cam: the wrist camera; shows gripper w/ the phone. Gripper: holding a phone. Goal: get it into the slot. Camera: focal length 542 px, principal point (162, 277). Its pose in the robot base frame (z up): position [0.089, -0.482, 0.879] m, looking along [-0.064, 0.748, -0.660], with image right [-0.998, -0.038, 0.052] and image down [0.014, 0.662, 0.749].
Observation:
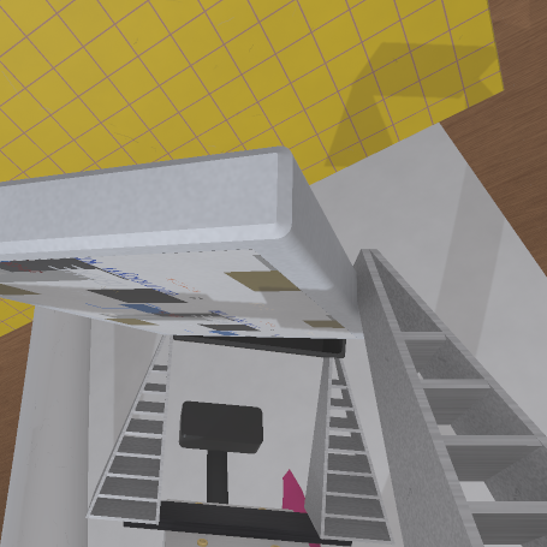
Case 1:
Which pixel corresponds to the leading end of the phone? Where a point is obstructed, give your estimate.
(260, 321)
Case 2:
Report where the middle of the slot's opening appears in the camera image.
(260, 331)
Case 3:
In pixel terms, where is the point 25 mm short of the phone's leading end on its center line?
(237, 311)
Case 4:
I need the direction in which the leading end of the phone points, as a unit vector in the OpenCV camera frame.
[0.42, 0.19, 0.89]
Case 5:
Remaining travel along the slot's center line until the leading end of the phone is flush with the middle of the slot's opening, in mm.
Hard to tell from nearly end-on: roughly 48 to 73 mm. A look from the side would settle it.
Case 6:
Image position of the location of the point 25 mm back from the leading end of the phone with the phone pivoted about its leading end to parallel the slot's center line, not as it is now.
(276, 316)
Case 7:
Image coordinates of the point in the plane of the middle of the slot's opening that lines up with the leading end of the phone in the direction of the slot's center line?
(235, 329)
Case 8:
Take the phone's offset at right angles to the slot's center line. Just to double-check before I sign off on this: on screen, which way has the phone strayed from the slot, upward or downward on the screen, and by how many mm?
Upward, 1 mm
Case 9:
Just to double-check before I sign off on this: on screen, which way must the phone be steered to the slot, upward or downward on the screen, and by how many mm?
Downward, 1 mm
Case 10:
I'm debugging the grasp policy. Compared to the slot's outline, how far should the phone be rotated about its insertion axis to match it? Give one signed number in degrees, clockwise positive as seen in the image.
4°
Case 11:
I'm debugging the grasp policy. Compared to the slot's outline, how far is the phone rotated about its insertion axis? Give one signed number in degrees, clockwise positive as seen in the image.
-4°
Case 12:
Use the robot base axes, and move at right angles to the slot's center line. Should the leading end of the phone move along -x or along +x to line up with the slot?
-x
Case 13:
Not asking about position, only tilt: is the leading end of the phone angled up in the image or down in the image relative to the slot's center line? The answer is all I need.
Down
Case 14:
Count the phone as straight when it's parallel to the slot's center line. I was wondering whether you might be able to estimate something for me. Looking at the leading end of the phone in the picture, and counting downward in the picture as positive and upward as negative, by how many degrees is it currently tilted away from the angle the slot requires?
+4°
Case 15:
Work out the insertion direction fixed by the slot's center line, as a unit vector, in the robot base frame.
[-0.06, 0.83, -0.55]
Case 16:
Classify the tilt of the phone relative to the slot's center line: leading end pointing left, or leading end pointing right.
Right
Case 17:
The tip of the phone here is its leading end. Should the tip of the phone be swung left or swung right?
It should be swung left.
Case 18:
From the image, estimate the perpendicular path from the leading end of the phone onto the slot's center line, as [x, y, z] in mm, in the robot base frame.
[-11.0, 0.0, 1.3]
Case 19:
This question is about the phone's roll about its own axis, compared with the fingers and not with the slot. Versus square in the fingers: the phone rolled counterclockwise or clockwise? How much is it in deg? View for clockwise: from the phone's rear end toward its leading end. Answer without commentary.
4° clockwise
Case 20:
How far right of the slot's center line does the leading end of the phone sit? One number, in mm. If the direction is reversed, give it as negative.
-11
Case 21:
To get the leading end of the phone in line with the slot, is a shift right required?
Yes
